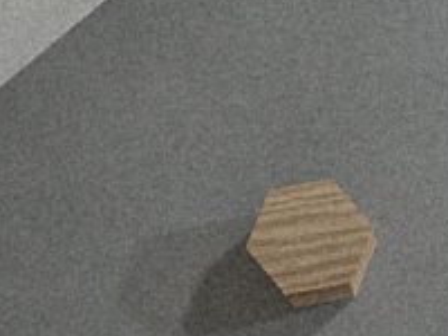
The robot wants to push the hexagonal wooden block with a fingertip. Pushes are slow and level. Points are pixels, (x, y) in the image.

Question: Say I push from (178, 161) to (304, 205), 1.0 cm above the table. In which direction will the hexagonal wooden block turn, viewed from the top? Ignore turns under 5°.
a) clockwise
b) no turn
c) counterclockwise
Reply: a
